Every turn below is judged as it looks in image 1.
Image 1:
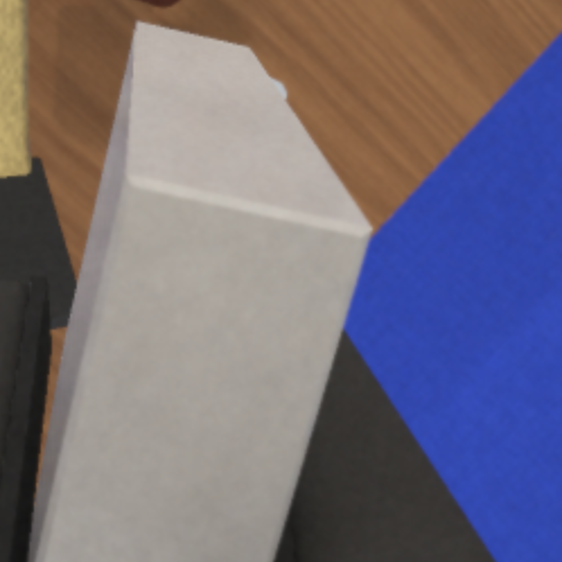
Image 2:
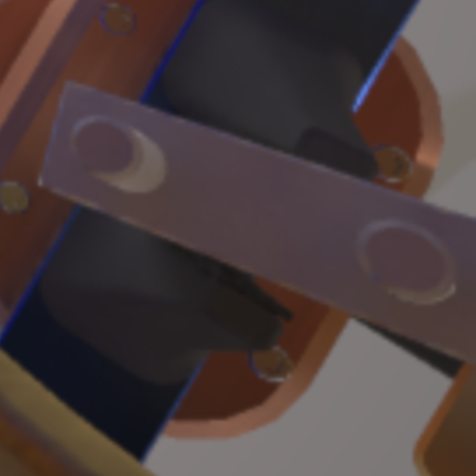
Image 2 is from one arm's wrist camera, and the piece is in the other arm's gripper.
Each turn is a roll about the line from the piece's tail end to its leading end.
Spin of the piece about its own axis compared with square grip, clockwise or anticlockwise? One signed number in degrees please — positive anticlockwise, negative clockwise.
-13.0
